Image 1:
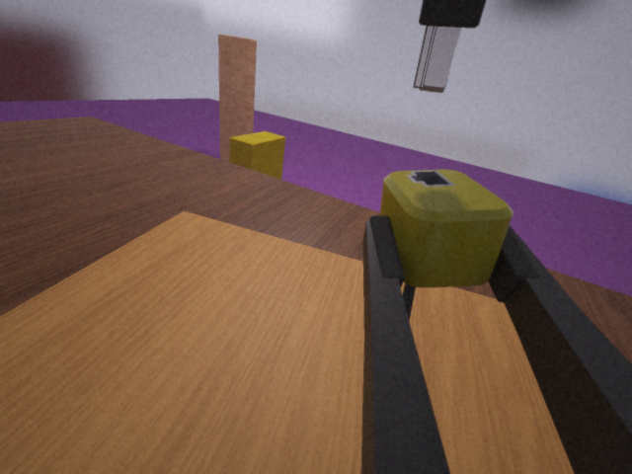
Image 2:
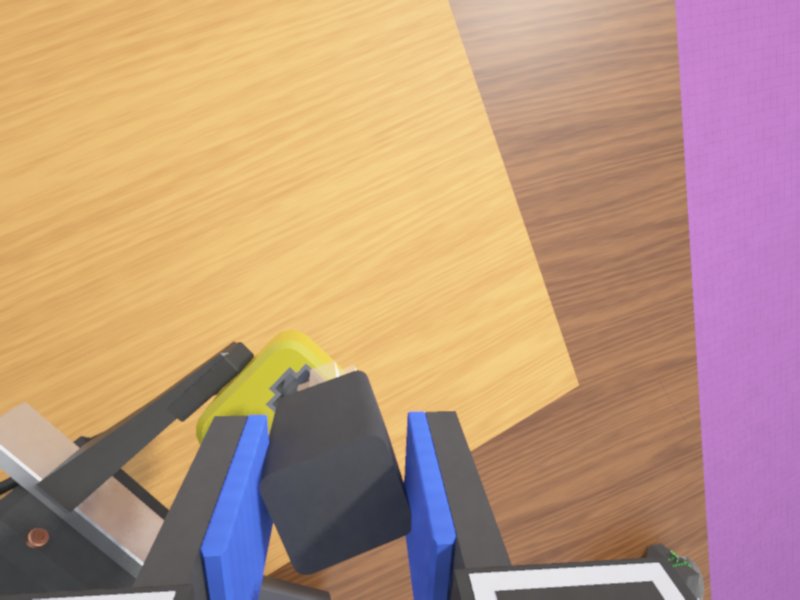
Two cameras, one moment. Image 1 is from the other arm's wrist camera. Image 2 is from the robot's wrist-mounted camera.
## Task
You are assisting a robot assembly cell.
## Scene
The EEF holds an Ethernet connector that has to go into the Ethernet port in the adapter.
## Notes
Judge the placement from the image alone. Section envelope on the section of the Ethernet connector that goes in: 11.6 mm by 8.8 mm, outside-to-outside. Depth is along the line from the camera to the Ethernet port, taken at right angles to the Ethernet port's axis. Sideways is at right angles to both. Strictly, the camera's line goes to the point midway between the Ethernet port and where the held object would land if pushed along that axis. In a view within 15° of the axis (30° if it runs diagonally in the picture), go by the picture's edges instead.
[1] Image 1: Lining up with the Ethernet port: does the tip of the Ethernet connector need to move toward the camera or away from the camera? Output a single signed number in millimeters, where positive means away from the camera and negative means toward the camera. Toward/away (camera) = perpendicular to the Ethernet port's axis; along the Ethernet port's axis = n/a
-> -9.3

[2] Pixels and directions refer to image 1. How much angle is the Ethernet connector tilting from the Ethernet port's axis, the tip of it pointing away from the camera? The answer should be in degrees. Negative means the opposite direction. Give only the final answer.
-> +3

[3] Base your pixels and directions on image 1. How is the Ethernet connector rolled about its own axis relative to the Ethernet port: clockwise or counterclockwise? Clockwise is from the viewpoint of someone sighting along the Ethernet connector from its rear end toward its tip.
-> Clockwise

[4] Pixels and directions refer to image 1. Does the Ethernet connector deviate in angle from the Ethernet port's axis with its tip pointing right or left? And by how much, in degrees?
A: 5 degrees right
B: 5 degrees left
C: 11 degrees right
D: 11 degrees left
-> B

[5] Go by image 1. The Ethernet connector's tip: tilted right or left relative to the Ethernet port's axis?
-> Left

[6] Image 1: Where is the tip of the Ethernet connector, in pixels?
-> (432, 89)

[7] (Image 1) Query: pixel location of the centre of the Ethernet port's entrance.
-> (431, 178)

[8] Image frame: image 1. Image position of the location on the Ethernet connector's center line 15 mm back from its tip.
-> (448, 26)

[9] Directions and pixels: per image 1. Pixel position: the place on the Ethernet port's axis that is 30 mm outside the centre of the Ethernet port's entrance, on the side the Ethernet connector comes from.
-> (452, 64)

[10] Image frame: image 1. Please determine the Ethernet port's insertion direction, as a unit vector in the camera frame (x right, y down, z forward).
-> [0.02, 0.85, 0.52]

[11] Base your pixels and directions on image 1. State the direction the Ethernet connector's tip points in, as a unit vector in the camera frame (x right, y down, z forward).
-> [-0.05, 0.81, 0.59]

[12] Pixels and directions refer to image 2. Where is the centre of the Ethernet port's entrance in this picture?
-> (299, 395)

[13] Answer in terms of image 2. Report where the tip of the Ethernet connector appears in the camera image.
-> (332, 389)

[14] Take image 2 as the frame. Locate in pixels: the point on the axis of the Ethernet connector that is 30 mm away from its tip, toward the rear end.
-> (336, 466)

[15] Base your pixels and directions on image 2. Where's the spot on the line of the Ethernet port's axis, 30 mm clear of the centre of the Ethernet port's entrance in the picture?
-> (294, 438)

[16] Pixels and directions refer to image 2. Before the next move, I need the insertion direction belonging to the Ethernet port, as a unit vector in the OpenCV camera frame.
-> [-0.19, -0.07, 0.98]

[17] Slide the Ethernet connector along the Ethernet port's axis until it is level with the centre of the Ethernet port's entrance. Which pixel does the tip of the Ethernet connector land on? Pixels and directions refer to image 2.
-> (328, 365)

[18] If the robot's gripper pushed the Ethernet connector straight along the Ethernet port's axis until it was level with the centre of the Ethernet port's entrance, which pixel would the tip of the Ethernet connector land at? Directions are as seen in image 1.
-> (419, 167)

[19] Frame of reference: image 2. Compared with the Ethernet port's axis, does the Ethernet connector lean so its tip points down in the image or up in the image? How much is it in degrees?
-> Up, 6 degrees

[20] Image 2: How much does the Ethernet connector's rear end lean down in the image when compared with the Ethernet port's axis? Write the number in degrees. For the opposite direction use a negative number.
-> +6

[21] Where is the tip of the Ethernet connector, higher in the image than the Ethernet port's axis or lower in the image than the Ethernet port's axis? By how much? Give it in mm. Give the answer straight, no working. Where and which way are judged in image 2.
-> Higher, 7.2 mm

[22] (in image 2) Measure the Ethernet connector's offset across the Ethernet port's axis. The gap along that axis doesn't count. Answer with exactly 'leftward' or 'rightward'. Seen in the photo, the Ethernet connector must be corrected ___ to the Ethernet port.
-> leftward

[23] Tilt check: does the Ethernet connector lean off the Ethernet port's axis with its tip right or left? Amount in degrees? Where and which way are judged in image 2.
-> Right, 1 degree
